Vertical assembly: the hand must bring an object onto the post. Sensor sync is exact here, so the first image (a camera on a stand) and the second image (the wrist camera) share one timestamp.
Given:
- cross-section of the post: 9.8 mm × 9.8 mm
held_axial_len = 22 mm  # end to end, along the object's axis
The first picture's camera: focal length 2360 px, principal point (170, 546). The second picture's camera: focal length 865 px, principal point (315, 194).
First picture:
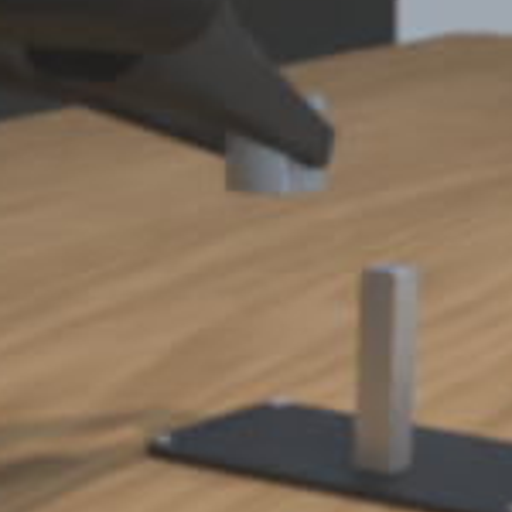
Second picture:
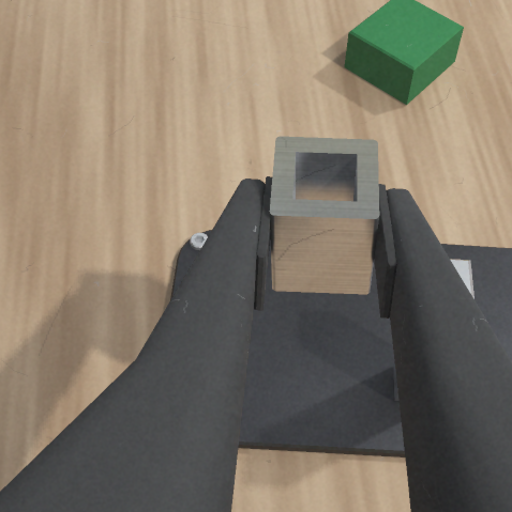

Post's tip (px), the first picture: (388, 267)
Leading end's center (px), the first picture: (275, 190)
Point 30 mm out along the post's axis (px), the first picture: (393, 138)
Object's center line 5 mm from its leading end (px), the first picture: (274, 169)
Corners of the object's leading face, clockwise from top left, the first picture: (223, 192), (265, 185), (326, 189), (284, 196)
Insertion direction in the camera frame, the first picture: [-0.01, 0.96, 0.29]
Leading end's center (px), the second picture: (322, 254)
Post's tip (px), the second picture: (449, 276)
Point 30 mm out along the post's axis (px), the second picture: (481, 182)
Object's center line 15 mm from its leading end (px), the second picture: (324, 202)
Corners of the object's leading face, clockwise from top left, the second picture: (277, 215), (369, 218), (370, 295), (271, 291)
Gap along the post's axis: 16 mm
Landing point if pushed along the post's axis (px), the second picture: (316, 300)
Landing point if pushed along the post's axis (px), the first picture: (273, 258)
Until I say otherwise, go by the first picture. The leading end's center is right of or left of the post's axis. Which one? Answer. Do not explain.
Left
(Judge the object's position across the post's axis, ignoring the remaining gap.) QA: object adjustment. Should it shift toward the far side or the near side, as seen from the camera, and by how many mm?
Near side, 8 mm
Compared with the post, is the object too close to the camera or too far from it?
Too far
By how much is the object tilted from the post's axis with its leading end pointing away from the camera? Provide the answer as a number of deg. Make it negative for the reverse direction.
-2
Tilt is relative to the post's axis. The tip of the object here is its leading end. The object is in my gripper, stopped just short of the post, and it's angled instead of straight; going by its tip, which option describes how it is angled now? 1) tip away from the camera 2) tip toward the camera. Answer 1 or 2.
2
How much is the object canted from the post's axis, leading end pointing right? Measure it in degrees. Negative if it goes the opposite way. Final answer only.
2
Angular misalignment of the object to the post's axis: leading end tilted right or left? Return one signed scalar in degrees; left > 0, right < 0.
-2
